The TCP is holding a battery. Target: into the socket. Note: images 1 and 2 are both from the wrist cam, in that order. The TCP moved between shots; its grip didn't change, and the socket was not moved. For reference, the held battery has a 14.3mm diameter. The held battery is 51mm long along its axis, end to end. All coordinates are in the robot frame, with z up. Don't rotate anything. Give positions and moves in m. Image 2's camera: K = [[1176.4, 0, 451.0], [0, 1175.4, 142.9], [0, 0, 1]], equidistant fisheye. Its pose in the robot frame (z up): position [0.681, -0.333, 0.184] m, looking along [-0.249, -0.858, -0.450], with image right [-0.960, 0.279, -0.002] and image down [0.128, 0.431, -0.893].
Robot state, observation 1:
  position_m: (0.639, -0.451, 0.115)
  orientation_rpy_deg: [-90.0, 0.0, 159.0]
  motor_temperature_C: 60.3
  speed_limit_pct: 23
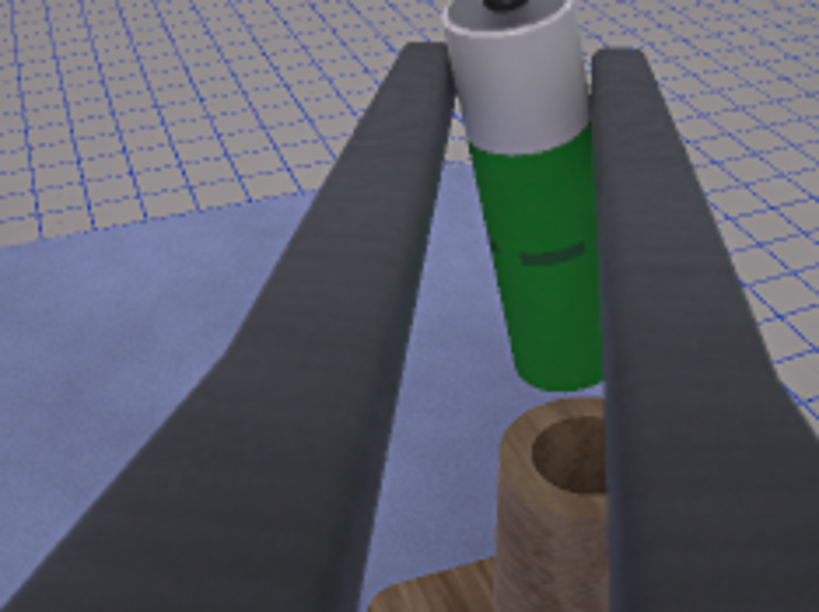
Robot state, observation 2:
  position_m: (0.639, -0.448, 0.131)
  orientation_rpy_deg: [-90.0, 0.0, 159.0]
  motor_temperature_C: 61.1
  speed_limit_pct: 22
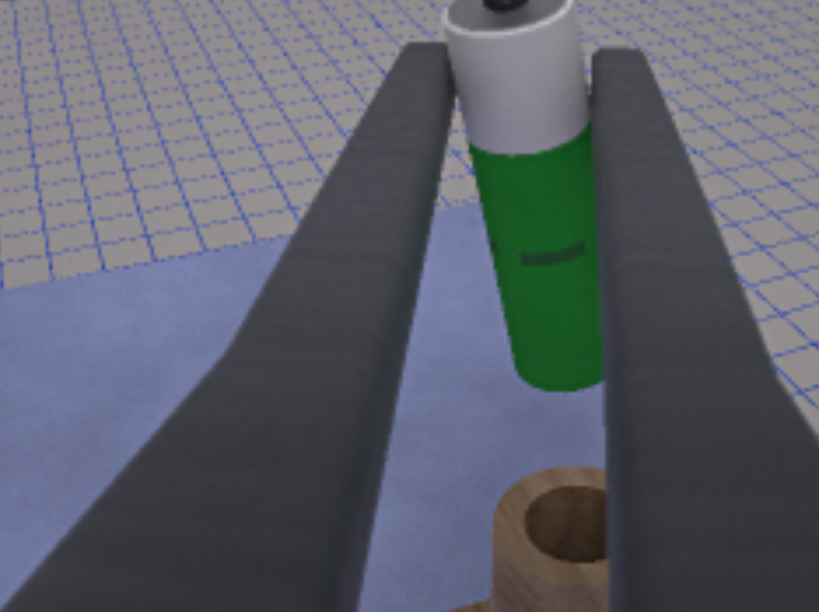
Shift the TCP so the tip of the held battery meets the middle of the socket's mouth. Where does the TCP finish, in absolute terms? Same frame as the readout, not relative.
(0.638, -0.444, 0.104)
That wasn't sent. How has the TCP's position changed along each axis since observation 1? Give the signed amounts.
(0.000, 0.003, 0.016)
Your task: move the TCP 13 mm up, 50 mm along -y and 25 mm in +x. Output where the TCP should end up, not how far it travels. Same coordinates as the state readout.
(0.664, -0.498, 0.144)
